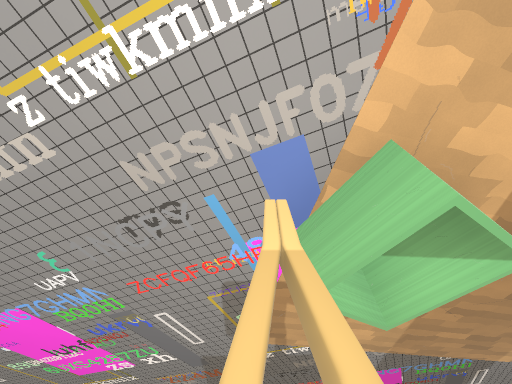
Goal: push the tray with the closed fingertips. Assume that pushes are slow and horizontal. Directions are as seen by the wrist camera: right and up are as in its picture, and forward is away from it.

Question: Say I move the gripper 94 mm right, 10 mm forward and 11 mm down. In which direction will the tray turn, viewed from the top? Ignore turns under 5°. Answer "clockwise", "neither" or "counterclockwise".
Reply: clockwise
